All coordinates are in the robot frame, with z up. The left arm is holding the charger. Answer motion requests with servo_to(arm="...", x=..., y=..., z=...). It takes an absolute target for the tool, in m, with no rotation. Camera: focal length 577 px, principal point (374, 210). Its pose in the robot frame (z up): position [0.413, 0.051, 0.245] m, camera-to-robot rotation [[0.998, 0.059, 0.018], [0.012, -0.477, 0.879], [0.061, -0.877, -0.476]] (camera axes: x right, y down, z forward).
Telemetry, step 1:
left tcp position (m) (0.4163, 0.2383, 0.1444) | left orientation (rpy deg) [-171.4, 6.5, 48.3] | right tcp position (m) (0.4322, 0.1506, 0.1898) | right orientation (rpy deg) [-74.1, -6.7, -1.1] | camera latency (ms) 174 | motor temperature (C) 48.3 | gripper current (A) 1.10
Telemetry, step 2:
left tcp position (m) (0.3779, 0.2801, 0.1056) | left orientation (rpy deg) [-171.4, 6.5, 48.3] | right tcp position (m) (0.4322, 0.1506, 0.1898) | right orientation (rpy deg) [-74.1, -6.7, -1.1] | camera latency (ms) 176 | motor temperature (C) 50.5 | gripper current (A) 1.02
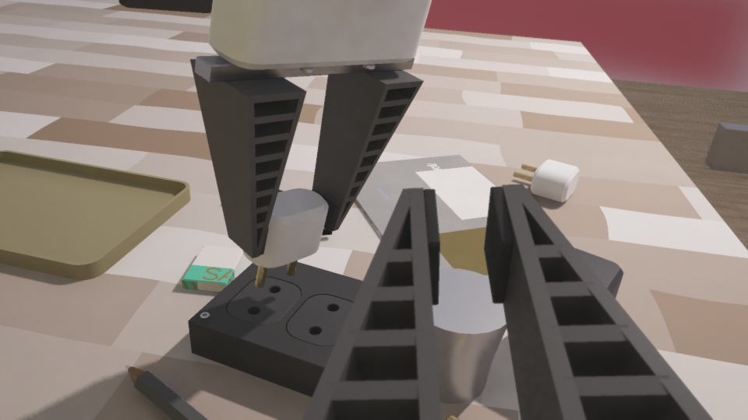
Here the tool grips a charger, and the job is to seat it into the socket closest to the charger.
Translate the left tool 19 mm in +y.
servo_to(arm="left", x=0.3779, y=0.2991, z=0.1056)

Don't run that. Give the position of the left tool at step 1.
(0.4163, 0.2383, 0.1444)

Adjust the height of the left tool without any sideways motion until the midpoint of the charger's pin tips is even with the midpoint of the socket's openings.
servo_to(arm="left", x=0.3779, y=0.2801, z=0.0934)
